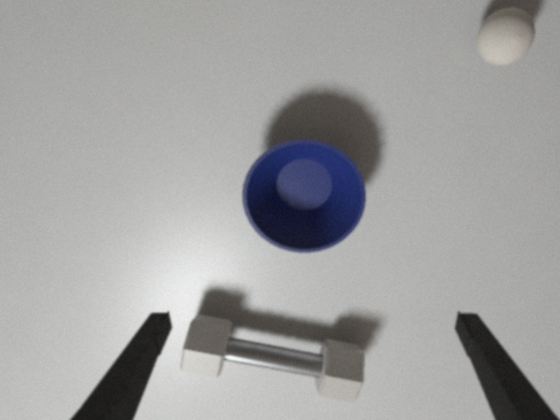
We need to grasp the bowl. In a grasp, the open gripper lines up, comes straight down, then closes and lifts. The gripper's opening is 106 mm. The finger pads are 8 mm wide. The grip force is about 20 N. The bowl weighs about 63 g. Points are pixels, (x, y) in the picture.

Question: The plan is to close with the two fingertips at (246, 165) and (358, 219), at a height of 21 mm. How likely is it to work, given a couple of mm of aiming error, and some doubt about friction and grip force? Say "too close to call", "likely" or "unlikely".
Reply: likely
